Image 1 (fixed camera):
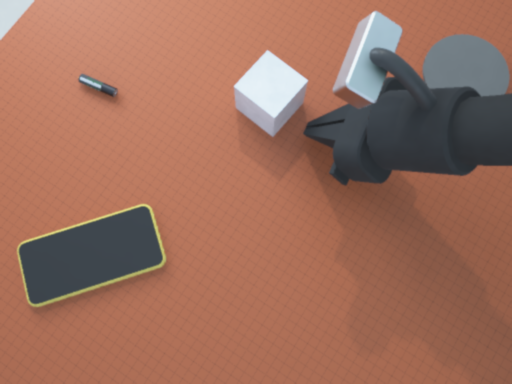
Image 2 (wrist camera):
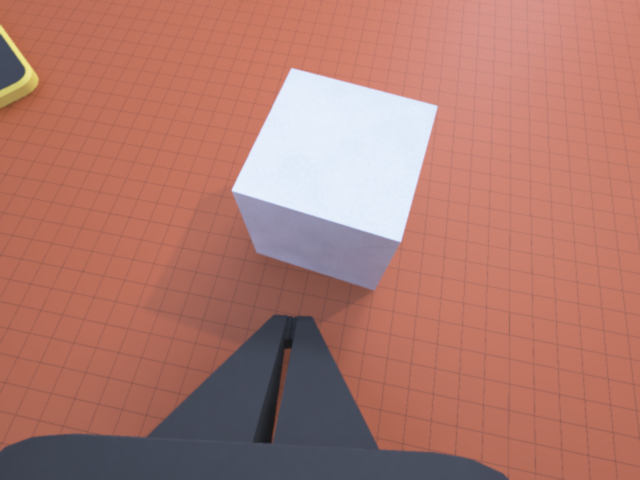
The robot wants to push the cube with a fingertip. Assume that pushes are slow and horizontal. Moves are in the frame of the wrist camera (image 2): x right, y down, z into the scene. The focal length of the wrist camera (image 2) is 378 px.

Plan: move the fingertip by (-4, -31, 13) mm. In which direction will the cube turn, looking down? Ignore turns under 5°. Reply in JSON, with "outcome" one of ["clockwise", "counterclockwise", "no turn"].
{"outcome": "clockwise"}

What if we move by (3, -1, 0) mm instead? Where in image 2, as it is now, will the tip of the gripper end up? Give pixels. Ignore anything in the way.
(302, 318)
